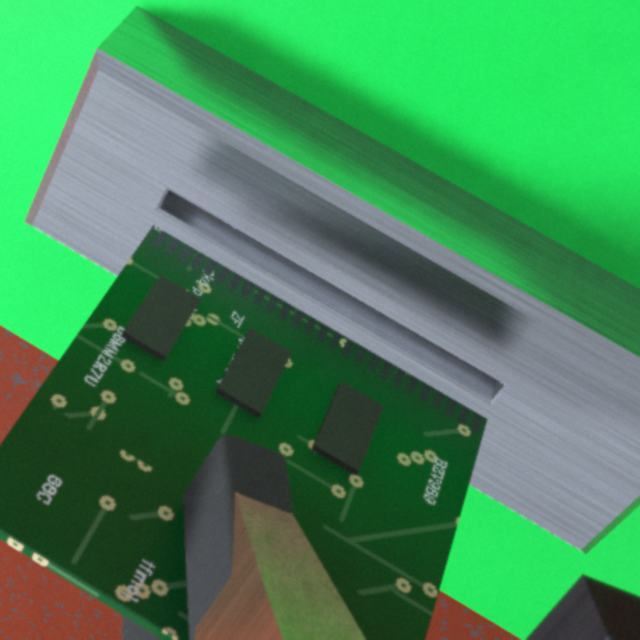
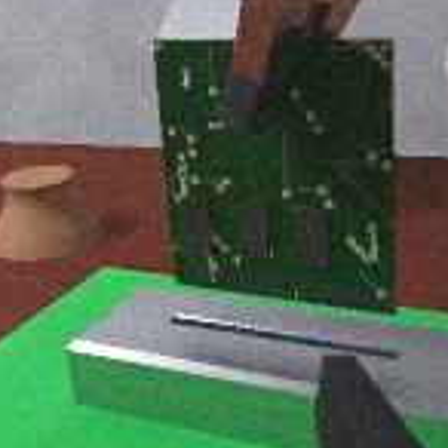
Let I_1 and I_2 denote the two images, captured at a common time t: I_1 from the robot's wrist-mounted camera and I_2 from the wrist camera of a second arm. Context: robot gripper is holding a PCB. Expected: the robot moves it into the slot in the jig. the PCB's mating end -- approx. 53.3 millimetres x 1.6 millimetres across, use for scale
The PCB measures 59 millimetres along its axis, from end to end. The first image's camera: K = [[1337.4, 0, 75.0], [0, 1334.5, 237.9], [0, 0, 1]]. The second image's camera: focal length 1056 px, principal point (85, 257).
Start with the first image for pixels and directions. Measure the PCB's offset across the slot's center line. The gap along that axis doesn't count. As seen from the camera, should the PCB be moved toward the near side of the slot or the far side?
far
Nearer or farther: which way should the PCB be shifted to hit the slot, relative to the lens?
Farther
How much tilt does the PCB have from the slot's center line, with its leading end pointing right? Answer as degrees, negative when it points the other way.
0
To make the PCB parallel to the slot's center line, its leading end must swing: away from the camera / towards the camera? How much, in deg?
Towards, 1°
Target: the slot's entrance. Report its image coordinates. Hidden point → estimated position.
(327, 296)
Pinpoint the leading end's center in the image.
(315, 323)
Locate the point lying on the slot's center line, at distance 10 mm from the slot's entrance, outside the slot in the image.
(308, 336)
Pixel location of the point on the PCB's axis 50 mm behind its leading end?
(194, 578)
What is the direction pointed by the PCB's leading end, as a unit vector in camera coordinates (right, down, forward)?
[0.41, -0.53, 0.74]
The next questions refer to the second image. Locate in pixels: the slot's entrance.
(278, 335)
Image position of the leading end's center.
(279, 298)
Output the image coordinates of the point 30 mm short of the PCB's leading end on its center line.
(272, 172)
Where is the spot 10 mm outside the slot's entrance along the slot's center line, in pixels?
(276, 295)
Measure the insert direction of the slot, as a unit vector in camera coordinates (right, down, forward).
[0.13, 0.92, 0.37]
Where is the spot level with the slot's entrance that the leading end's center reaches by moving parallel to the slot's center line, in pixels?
(281, 332)
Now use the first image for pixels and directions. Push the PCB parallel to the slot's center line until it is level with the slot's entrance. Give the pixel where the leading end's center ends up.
(332, 288)
